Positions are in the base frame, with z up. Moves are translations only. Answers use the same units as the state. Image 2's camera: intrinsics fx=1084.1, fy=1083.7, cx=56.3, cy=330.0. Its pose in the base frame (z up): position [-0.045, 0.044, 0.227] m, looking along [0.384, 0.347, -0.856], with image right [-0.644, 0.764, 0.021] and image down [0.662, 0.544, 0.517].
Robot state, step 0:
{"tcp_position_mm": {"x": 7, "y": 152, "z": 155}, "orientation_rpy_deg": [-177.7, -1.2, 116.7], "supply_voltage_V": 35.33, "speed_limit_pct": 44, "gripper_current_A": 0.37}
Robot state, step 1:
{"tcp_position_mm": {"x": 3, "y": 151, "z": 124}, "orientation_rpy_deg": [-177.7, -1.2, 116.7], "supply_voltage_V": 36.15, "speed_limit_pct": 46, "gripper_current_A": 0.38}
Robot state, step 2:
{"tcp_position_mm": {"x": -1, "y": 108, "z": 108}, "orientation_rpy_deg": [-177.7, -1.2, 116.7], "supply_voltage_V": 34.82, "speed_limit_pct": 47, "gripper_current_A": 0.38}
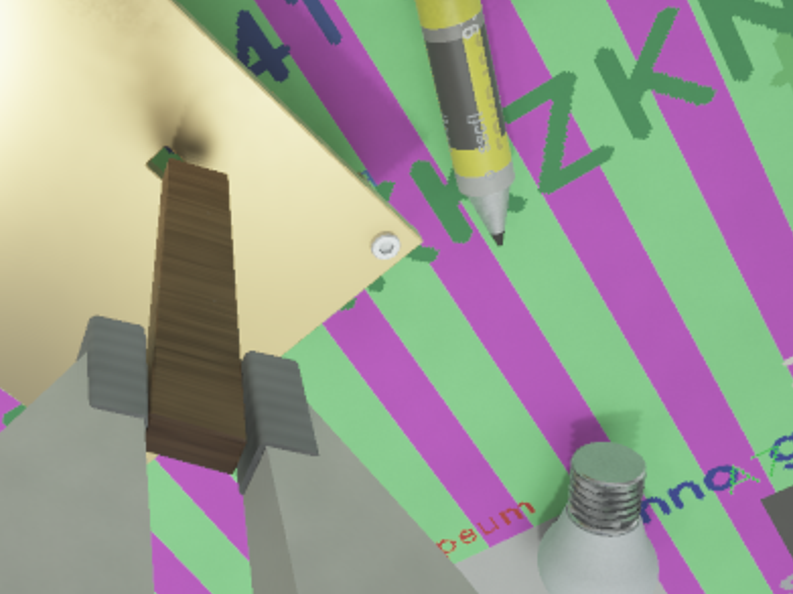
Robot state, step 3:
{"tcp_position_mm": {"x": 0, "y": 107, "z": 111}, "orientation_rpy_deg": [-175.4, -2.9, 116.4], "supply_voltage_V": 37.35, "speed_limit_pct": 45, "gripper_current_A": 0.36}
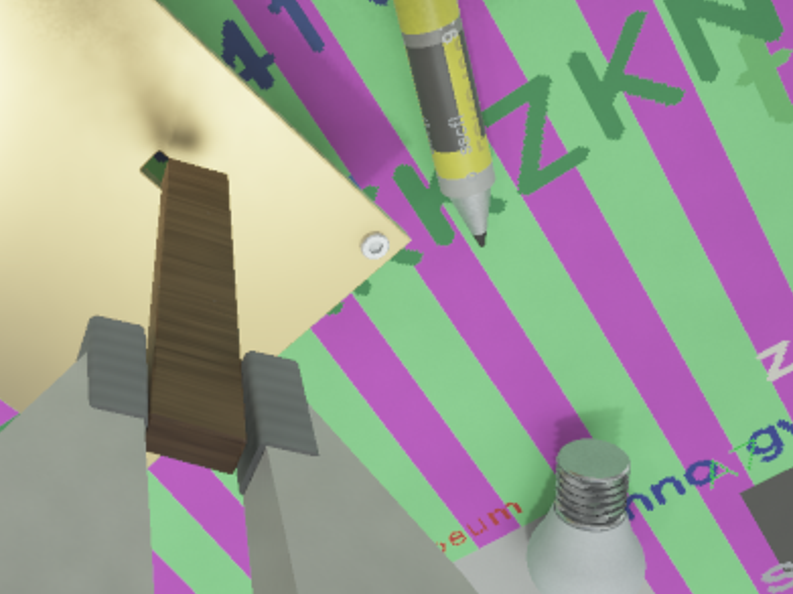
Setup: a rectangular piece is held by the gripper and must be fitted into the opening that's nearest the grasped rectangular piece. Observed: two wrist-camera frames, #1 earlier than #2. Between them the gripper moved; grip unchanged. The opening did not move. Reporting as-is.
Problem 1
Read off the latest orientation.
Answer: [-175.4, -2.9, 116.4]
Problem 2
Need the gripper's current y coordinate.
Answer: 107
